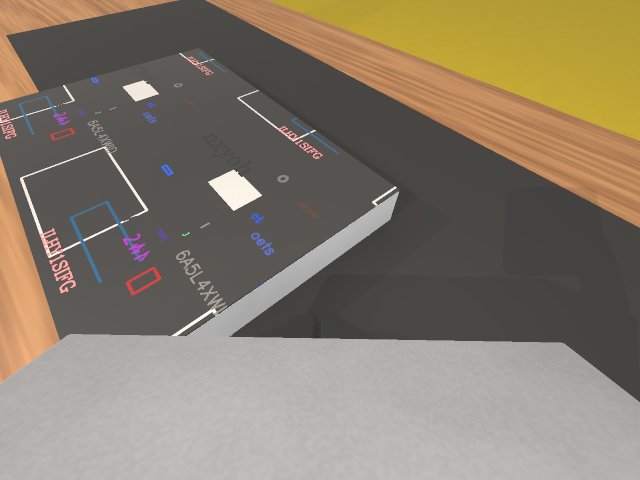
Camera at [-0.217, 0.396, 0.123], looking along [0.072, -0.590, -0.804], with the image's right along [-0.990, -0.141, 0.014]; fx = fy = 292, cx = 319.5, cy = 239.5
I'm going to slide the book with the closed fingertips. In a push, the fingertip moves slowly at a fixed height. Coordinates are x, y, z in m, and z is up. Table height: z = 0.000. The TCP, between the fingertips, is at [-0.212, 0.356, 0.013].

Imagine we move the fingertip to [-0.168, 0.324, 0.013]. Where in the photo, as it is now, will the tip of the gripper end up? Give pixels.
[231, 246]

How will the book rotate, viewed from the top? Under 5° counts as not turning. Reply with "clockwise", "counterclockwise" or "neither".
neither
